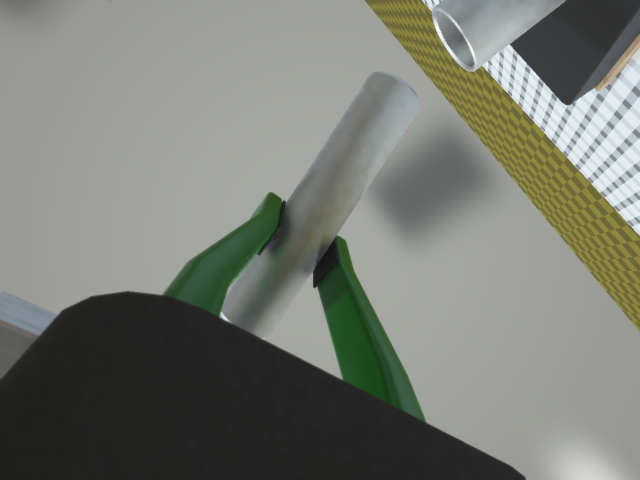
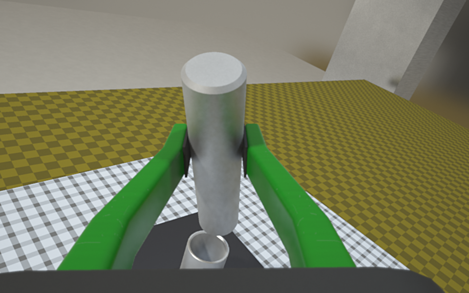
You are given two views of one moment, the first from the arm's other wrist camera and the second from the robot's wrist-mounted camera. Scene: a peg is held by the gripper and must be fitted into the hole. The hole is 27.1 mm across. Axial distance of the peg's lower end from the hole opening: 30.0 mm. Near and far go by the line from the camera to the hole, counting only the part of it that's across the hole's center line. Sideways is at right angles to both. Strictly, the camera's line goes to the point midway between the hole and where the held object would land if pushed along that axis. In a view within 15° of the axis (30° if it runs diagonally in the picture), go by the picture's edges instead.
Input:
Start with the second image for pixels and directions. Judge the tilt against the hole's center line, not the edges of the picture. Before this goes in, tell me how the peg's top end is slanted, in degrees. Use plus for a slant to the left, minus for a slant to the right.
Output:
+10°
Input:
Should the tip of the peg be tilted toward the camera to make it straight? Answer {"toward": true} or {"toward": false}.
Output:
{"toward": true}
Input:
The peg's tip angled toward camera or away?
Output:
away
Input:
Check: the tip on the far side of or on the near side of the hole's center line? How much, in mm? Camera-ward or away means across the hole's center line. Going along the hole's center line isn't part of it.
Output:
Near side, 3 mm
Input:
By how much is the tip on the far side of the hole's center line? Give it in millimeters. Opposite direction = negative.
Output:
-3
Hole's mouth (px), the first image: [453, 41]
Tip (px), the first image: [396, 89]
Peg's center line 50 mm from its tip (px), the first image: [334, 184]
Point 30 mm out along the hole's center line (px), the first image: [394, 88]
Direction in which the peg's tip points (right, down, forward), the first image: [0.55, -0.84, -0.04]
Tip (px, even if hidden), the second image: [218, 219]
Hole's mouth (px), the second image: [208, 245]
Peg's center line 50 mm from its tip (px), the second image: [217, 176]
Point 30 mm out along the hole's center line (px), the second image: [218, 215]
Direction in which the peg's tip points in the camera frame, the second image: [-0.02, 0.65, 0.76]
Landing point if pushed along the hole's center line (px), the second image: [208, 249]
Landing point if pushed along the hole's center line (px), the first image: [455, 40]
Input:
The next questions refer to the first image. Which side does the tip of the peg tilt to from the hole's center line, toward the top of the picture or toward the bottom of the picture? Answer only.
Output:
Up
